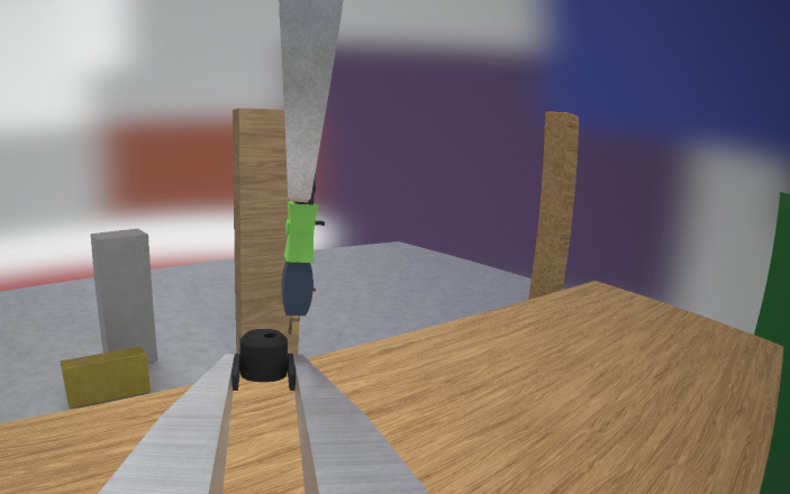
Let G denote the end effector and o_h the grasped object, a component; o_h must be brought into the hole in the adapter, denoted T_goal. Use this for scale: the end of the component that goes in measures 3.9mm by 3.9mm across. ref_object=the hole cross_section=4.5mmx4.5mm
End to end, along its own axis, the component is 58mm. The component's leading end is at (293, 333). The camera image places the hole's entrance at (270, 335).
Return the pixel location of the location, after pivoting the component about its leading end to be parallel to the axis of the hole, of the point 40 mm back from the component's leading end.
(294, 224)

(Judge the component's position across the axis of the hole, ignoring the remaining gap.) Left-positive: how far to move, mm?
8 mm

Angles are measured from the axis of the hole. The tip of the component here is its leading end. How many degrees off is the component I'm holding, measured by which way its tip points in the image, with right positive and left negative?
-3°

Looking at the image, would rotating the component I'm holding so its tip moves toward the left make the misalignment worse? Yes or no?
Yes

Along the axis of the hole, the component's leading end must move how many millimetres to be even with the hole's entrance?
1 mm

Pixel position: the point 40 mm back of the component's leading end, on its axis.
(301, 224)

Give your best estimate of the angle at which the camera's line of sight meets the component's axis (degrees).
71 degrees

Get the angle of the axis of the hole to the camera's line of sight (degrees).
71 degrees
